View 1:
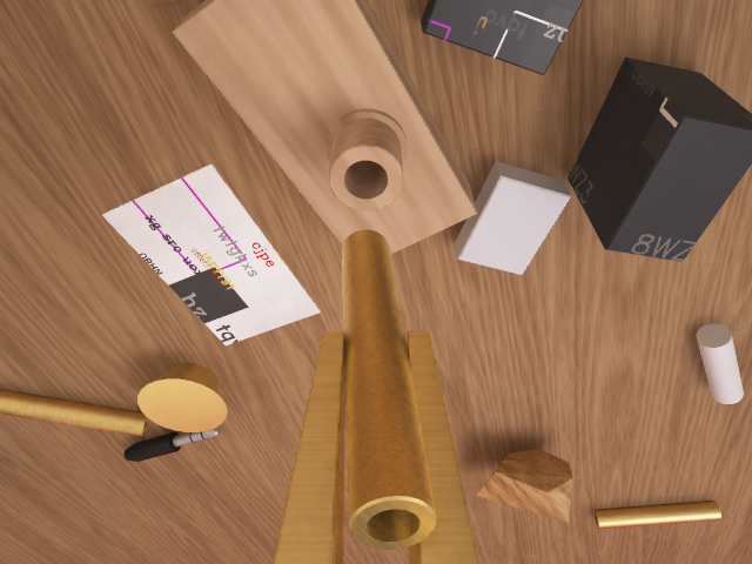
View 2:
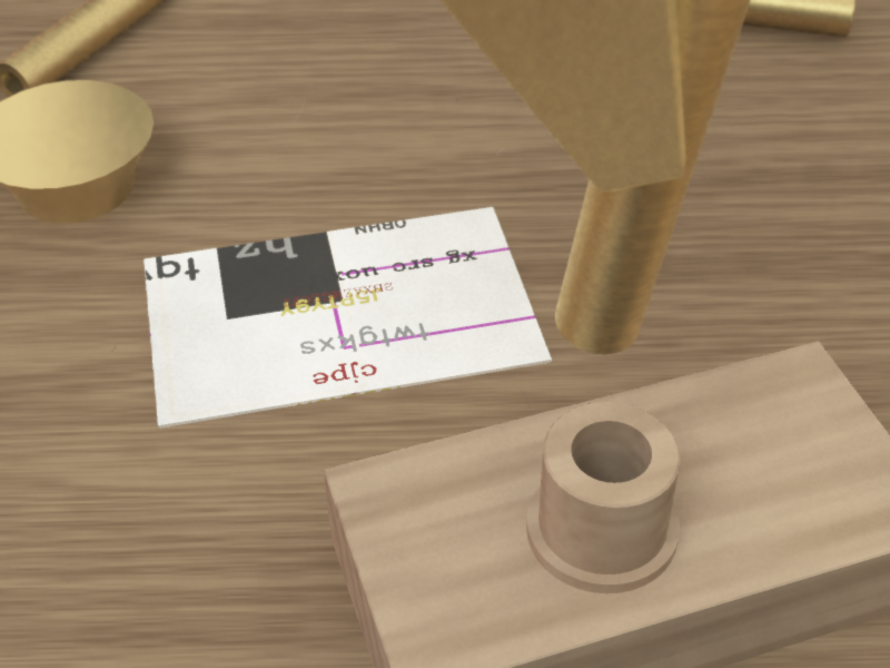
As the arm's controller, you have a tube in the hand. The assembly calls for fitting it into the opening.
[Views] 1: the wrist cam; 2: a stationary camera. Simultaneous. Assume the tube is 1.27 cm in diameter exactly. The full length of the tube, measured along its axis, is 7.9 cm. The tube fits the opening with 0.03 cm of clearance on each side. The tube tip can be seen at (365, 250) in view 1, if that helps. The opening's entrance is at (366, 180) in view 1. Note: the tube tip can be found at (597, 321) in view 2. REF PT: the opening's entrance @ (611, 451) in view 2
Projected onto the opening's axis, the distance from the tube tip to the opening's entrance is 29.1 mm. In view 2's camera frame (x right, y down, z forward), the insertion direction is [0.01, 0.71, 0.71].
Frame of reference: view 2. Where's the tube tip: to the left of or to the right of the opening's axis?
Left
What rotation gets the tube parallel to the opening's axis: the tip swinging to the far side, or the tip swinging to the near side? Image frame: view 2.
Near side
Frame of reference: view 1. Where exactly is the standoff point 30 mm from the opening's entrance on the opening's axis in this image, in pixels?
(364, 239)
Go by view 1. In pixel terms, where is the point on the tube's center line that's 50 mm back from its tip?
(378, 383)
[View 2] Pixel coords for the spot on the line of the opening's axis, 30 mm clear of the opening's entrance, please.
(627, 319)
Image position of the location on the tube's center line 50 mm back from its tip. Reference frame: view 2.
(677, 51)
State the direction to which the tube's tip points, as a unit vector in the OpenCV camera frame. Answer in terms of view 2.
[-0.10, 0.64, 0.77]
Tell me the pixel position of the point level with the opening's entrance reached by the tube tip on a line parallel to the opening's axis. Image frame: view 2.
(584, 447)
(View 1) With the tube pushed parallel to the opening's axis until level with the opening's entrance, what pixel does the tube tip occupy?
(366, 192)
